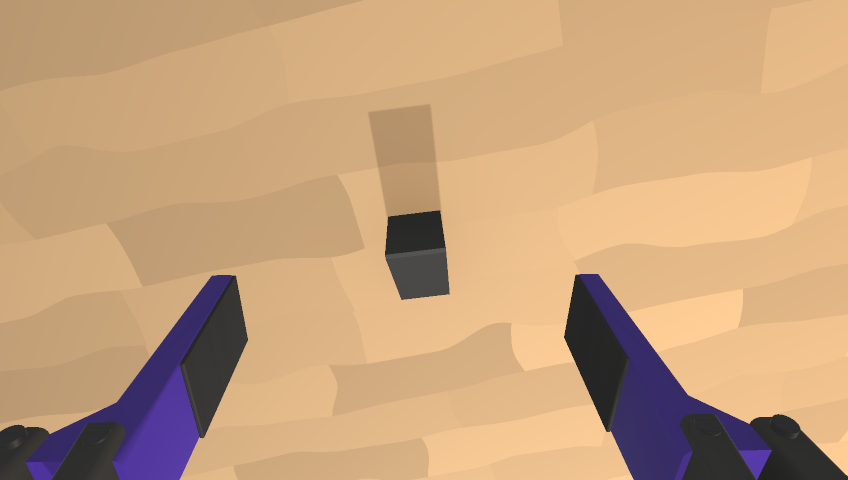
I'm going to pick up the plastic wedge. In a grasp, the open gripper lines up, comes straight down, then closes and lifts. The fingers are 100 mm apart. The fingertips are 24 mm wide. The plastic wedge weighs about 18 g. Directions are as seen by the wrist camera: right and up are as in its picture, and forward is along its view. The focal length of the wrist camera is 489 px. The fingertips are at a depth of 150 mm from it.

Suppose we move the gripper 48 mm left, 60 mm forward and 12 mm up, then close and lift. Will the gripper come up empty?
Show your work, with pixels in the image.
Open fingertips: (181, 260) and (416, 259)
Their height above the table: 16 mm
Way in: a finger hits the plastic wedge at (418, 256).
Answer: Yes
